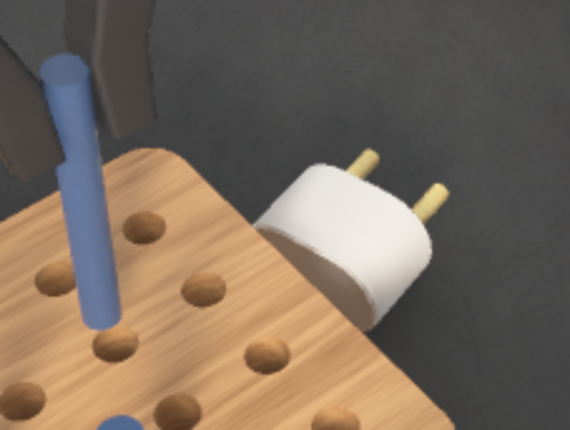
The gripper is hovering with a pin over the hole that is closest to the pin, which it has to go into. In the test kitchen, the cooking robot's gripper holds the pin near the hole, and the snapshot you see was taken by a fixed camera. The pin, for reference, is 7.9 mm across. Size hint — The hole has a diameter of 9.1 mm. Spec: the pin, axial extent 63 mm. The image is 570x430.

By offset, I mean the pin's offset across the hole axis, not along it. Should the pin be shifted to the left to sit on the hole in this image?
No
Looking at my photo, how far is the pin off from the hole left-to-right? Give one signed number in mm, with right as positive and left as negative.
-1.3 mm
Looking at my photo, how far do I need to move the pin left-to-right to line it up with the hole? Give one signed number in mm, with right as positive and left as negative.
+1.3 mm
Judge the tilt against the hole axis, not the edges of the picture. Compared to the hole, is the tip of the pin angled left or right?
Left.
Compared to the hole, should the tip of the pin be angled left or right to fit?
Right.
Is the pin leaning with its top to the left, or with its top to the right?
Top to the right
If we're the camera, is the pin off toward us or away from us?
away from us
